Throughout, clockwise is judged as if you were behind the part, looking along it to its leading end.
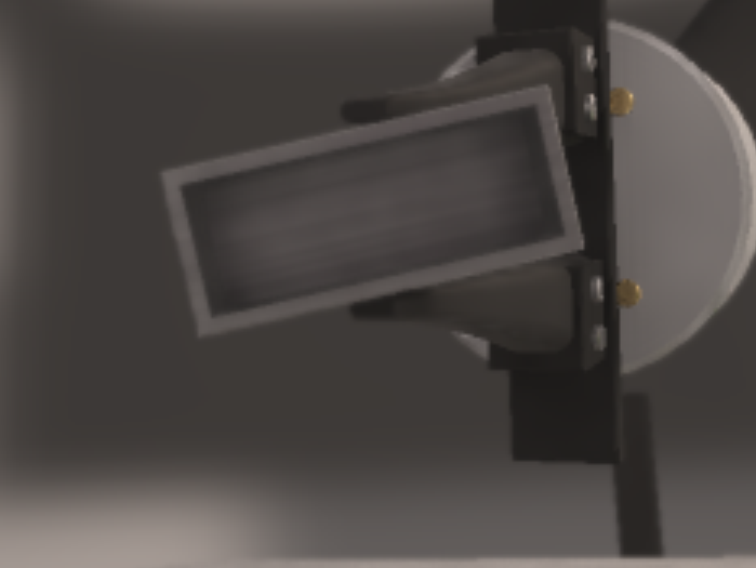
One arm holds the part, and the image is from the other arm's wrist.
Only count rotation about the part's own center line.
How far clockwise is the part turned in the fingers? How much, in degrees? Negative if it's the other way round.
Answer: 10
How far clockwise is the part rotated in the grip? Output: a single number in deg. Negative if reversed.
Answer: 10
